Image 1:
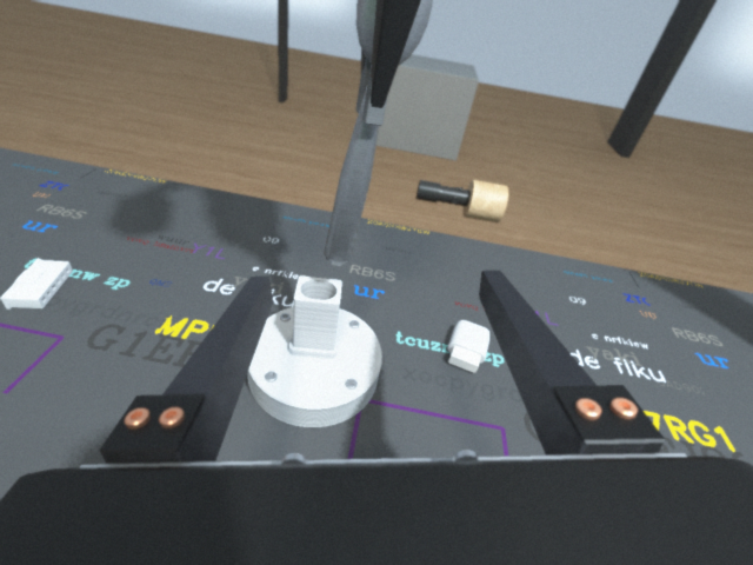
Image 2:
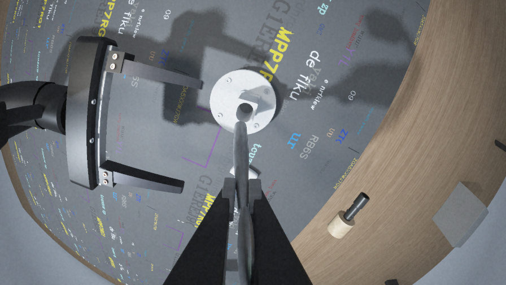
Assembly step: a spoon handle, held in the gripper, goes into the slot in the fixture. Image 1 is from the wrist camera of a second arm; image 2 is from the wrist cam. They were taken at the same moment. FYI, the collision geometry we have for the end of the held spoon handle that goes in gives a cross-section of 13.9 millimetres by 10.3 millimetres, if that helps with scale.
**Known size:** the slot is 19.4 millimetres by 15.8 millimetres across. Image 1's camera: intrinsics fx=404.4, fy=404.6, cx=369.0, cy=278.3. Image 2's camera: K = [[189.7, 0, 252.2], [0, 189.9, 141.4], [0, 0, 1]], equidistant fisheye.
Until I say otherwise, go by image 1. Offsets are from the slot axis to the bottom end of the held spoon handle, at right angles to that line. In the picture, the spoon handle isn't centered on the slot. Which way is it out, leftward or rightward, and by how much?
Rightward, 7.4 mm

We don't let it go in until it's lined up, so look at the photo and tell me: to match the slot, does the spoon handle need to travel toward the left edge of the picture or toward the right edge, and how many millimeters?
Toward the left edge, 7.4 mm

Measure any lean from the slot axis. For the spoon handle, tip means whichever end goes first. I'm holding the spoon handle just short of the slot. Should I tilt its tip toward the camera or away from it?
Away from the camera.

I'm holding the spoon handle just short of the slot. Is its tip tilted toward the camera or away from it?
Toward the camera.

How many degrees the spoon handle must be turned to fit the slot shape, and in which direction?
6.6° clockwise

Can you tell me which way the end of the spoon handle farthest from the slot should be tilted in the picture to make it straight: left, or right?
Left

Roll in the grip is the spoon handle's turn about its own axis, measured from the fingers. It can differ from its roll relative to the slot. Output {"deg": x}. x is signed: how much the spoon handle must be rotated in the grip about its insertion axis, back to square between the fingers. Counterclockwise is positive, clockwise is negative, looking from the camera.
{"deg": 6.1}

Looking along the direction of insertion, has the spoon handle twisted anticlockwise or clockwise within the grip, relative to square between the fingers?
clockwise
